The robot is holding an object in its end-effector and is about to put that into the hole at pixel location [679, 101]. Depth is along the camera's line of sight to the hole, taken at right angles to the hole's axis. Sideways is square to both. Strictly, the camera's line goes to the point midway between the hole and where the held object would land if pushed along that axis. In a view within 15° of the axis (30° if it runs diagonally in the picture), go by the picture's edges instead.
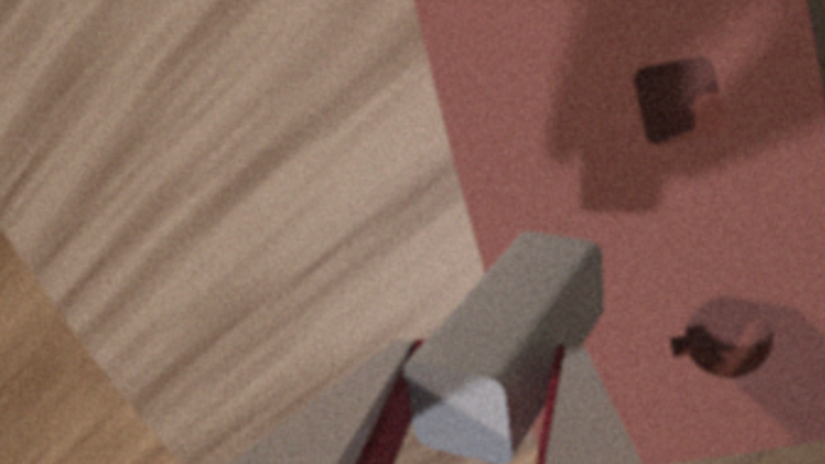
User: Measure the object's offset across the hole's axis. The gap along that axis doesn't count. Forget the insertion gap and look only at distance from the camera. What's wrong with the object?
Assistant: Too far from the camera.
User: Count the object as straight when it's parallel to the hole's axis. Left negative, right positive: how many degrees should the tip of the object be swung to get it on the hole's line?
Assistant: -6°
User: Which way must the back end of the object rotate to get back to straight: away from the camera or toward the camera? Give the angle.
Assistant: Toward the camera, 12°
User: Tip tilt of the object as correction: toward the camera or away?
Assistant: As correction, the tip should be tilted 12° away from the camera.
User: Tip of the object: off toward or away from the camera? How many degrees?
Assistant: Toward, 12°
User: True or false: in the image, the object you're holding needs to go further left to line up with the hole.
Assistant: False
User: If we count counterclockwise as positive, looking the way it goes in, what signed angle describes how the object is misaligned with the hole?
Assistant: -14°
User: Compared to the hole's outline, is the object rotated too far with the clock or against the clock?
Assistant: with
